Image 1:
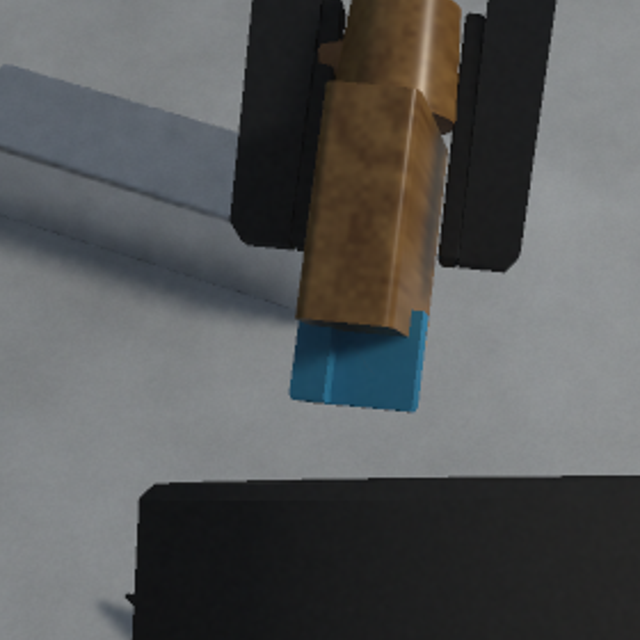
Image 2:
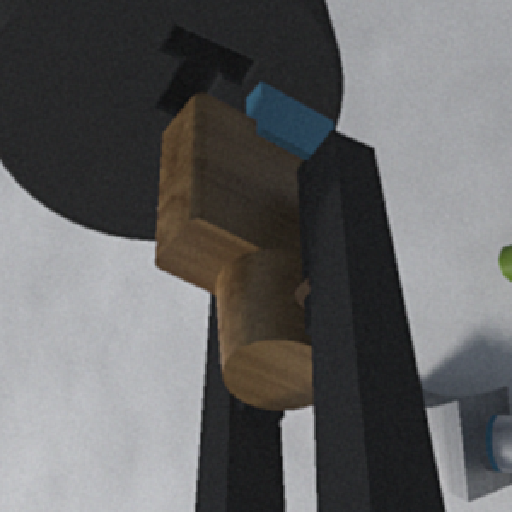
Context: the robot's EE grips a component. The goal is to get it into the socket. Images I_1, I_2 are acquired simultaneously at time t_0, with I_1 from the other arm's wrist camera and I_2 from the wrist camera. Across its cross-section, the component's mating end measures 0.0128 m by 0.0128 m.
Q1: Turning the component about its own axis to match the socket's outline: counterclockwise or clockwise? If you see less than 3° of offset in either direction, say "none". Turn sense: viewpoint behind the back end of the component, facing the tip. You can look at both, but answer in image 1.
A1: counterclockwise

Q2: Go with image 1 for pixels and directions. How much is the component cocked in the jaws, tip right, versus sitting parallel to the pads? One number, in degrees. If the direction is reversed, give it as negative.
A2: 0

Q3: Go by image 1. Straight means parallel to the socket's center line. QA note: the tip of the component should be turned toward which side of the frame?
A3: Right

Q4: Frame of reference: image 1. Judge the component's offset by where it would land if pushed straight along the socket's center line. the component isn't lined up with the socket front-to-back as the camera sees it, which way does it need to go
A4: forward, toward the camera

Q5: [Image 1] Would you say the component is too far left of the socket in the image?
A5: Yes

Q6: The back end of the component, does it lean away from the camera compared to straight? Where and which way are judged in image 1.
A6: No

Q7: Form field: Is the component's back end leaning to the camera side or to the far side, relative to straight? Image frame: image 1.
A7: The back end leans 2° to the camera side.

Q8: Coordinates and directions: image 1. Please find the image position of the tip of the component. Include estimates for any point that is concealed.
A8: [357, 406]

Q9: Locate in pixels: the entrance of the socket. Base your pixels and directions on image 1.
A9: [365, 480]

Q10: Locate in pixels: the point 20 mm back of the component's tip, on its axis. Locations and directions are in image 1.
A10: [379, 229]

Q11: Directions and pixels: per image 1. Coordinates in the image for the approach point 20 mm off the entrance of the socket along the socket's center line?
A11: [368, 284]

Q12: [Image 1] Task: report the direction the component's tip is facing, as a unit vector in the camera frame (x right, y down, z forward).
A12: [-0.10, 0.98, -0.20]

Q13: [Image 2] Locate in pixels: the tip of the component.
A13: [271, 128]

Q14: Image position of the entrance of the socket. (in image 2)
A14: [195, 79]

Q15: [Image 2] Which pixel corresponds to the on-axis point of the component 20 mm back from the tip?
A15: [274, 221]

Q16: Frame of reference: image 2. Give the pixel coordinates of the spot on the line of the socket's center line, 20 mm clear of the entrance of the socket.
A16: [202, 157]

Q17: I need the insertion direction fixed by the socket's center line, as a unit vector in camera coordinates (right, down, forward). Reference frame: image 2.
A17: [-0.08, -0.65, 0.76]

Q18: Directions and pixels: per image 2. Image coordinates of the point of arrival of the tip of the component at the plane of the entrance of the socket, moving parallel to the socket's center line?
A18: [266, 98]

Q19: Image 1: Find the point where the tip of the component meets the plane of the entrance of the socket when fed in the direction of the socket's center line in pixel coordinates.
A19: [356, 479]

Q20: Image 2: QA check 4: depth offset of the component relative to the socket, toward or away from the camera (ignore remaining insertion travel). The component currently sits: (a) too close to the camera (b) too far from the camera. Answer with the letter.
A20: b

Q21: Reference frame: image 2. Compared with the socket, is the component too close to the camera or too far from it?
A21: Too far
